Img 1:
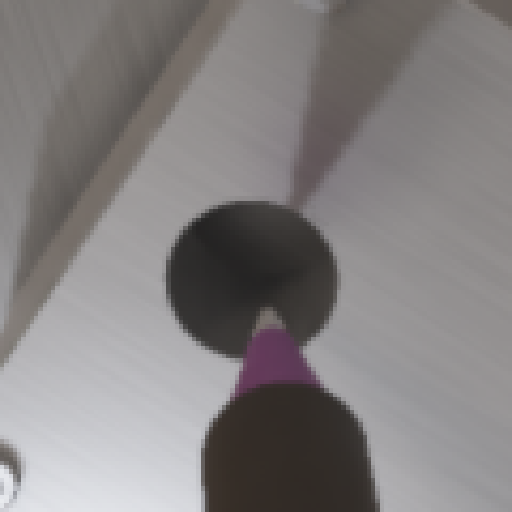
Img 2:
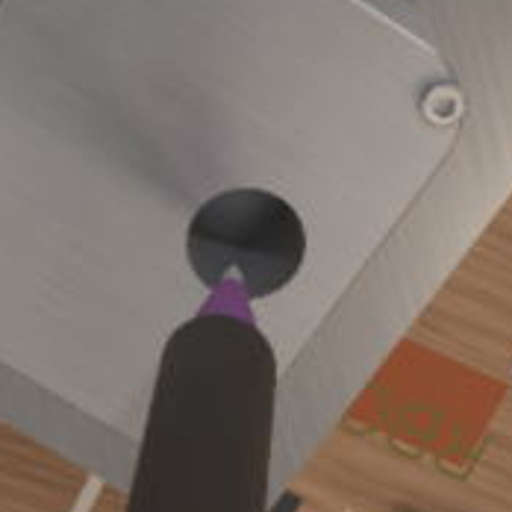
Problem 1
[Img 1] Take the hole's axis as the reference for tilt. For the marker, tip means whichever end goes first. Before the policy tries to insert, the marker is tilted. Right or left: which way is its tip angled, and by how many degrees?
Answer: Left, 6 degrees
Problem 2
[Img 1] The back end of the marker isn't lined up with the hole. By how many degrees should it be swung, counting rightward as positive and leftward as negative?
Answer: -6°
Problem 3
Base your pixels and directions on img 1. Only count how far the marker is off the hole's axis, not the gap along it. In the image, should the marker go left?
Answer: Yes
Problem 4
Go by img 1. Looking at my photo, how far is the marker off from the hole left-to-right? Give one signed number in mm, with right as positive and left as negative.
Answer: +2.0 mm
